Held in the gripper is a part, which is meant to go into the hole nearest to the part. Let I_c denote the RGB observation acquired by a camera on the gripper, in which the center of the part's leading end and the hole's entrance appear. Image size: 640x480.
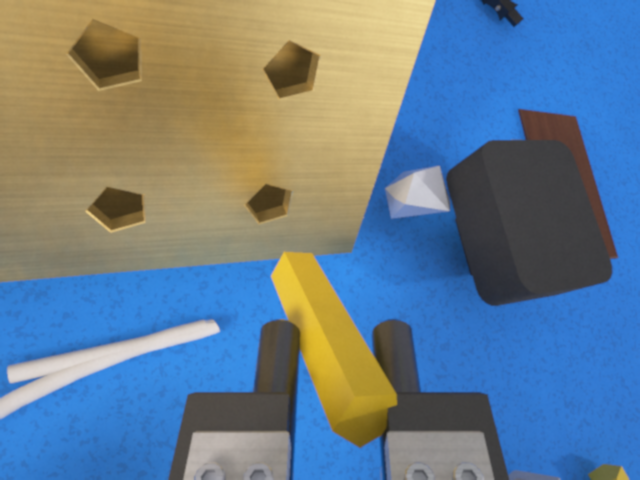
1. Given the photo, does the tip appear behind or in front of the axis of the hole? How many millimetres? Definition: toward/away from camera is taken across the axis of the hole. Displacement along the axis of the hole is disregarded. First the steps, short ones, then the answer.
Tip at [294, 270], hole at [270, 204]
Gap along the axis ≈ 17.4 mm
Pushed straight in, it lands at [278, 231]
Its miss has a component of 28.5 px away from the viewer
Scale that way ≈ 2.43 px/mm
Offset = 28.5 / 2.43 = 11.7 mm
Answer: behind, 11.7 mm
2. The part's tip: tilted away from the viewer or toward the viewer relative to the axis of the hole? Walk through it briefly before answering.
If it were straight, the part would be seen about 49° from end-on
It's seen about 32° from end-on
Its rear end leans 49 - 32 = 17° toward the viewer, so its tip points away from the viewer
Answer: away
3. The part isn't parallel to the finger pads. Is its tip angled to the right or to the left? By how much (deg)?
left, 17 deg
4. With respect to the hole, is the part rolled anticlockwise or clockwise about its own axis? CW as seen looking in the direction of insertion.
anticlockwise
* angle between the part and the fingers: 25 deg
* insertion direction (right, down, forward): [-0.34, -0.65, 0.68]
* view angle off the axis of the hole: 41 deg
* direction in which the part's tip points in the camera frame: [-0.30, -0.42, 0.86]
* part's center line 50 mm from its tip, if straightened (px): [361, 428]
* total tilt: 17 deg
